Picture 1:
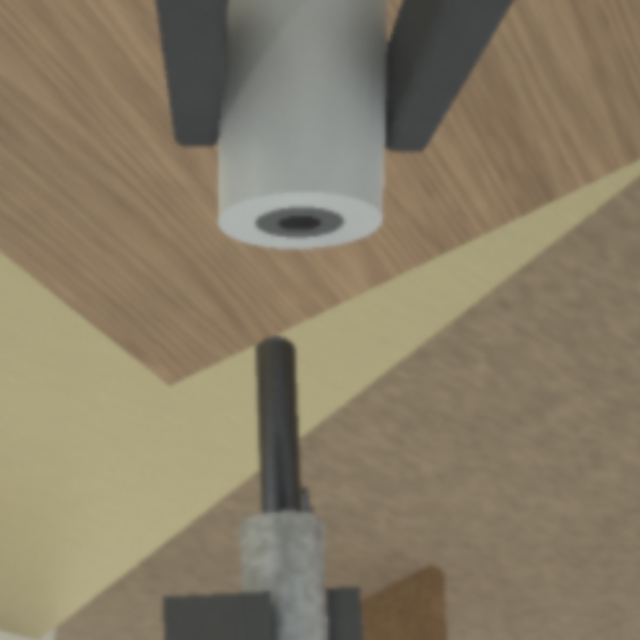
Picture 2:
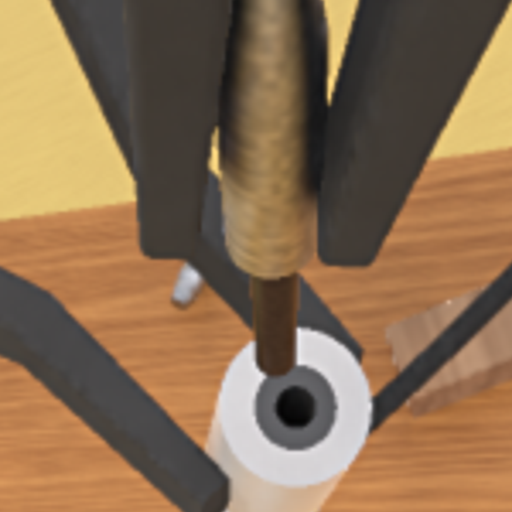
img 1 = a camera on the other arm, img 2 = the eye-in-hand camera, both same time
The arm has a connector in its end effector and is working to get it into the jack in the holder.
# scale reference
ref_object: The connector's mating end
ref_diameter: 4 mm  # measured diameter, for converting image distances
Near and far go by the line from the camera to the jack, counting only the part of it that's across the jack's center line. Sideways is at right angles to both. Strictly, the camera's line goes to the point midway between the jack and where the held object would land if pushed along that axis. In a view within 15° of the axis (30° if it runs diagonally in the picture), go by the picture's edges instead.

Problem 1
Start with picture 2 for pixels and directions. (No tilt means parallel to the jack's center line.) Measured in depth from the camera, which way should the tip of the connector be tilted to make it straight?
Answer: Away from the camera
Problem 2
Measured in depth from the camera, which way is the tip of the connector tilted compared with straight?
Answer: Toward the camera
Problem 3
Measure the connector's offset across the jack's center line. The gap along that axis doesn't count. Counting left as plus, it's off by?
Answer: 3.6 mm
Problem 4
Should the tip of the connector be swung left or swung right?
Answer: It should be swung left.
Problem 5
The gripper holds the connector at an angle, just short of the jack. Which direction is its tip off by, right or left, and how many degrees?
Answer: Right, 12 degrees
